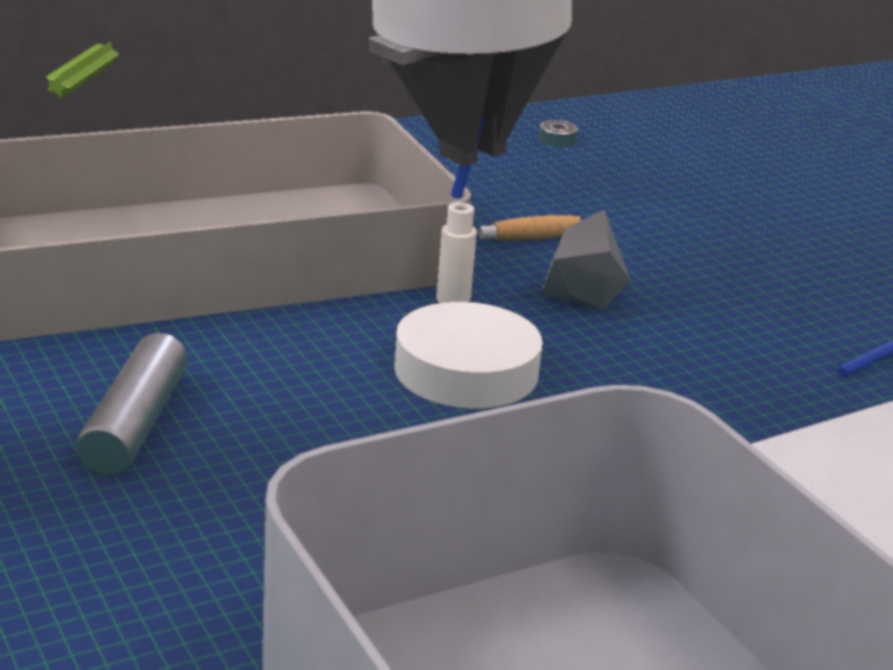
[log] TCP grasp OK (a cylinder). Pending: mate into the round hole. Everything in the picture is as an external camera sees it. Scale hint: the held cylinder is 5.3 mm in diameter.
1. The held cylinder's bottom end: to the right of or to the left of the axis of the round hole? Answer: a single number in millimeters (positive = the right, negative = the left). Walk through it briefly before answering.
Lower end at (456, 197), round hole at (461, 207)
Gap along the axis ≈ 3.2 mm
Pushed straight in, it lands at (455, 204)
Its miss has a component of 6.0 px to the left
Scale that way ≈ 2.3 px/mm
Offset = 6.0 / 2.3 = 2.6 mm
Final answer: -2.6

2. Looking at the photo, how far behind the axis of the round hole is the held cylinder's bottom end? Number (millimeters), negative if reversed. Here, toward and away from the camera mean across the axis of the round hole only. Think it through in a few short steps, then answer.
Lower end at (456, 197), round hole at (461, 207)
Gap along the axis ≈ 3.2 mm
Pushed straight in, it lands at (455, 204)
Its miss has a component of 3.2 px away from the viewer
Scale that way ≈ 0.92 px/mm
Offset = 3.2 / 0.92 = 3.5 mm
Final answer: 3.5

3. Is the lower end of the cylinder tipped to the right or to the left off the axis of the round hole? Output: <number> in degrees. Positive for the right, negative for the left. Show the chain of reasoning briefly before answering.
Lower end at (456, 197)
10 mm back along its center line: (462, 176)
If it were straight, that would be at (457, 175)
The difference has a component of 4.3 px to the right
At about 2.32 px/mm, that's 4.3 / 2.32 = 1.9 mm
Its rear end leans asin(1.9 / 10) = 11° that way, so its lower end points to the left
Final answer: -11

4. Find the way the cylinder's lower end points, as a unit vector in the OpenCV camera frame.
[-0.26, 0.86, 0.44]

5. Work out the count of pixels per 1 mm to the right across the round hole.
2.3

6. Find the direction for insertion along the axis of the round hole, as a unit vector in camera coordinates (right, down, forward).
[-0.07, 0.88, 0.48]

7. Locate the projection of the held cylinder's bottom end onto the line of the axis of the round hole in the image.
(461, 200)
